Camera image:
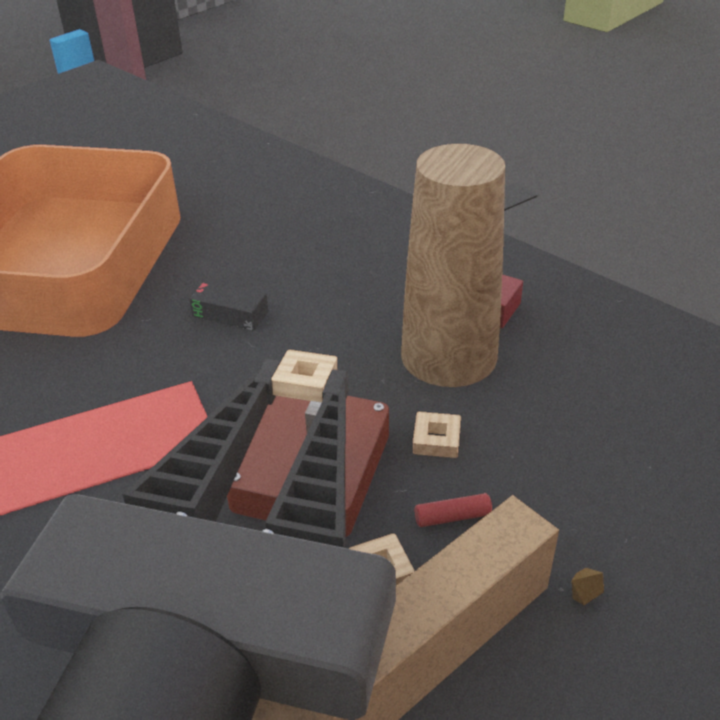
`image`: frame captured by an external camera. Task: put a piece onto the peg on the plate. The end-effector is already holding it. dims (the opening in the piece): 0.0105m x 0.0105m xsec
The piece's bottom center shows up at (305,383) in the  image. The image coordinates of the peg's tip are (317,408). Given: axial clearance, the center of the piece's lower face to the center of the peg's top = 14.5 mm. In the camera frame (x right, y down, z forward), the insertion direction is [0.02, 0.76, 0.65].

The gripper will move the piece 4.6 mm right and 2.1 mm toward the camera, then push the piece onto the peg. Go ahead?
Not yet. Swing the piece's top 4.3° toward the camera, pivoting on its bottom. Turn it 2.4° clockwise, as seen from its top. Then make that move, and guide it straight on.

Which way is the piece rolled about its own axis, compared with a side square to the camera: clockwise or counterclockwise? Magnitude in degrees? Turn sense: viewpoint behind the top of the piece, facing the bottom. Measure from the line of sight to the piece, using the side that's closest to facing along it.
Clockwise, 19.9°
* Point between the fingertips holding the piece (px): (307,375)
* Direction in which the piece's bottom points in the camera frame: [0.01, 0.81, 0.59]
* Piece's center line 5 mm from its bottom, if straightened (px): (305,375)
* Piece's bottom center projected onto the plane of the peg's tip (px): (307,406)
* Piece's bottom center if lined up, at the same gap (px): (316,385)
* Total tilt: 4.3°
